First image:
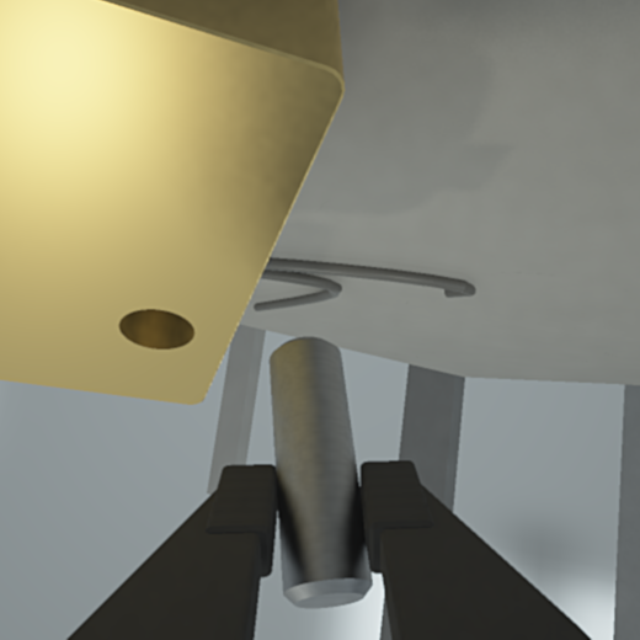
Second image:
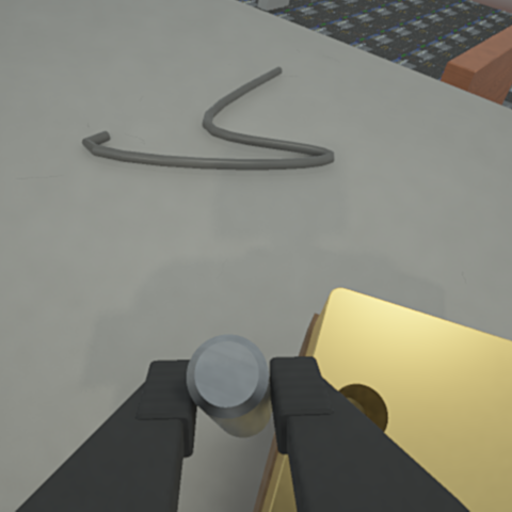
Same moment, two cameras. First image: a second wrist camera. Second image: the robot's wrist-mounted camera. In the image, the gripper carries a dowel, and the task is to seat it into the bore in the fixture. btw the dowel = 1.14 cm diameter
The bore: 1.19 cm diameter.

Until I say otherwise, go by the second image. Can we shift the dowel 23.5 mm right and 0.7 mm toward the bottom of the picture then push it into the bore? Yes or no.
No. Tilt the dowel's rear end 4° right, pivoting on its tip. Then make that move, and slide it straight in.
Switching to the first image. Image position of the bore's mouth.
(157, 330)
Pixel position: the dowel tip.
(304, 351)
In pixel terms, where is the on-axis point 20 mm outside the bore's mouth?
(139, 448)
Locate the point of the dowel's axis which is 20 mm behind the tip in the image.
(316, 473)
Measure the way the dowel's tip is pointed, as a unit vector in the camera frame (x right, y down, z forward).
[-0.10, -0.81, 0.58]
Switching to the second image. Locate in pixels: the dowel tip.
(243, 407)
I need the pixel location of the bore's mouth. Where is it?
(359, 413)
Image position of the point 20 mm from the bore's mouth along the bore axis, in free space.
(383, 398)
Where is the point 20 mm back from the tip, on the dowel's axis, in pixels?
(235, 391)
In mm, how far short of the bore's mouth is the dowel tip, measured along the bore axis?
3.9 mm
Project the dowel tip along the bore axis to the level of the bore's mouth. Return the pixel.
(242, 409)
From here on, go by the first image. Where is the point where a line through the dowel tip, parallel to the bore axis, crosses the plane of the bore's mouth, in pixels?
(304, 331)
